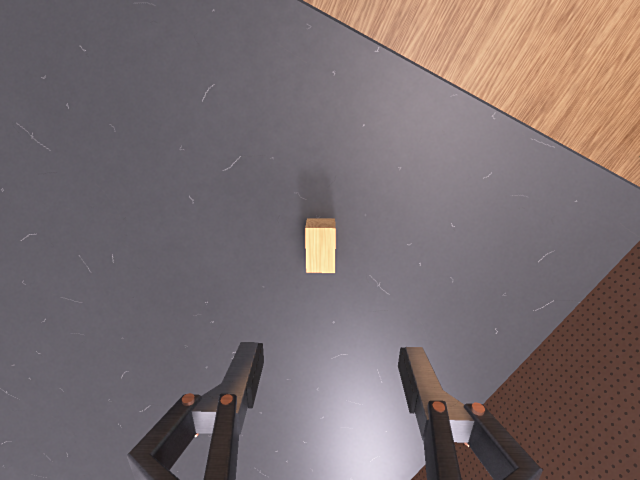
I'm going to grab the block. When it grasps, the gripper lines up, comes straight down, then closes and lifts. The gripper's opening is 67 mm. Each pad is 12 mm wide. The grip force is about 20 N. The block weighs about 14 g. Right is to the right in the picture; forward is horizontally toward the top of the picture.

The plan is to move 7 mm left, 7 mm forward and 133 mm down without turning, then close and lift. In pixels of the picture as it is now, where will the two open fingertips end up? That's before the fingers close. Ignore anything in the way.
(283, 234) and (361, 236)

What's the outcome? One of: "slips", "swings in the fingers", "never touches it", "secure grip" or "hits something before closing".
secure grip

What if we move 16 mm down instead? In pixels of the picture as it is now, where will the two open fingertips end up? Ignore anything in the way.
(269, 330) and (393, 334)

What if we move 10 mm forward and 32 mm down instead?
(272, 299) and (389, 302)
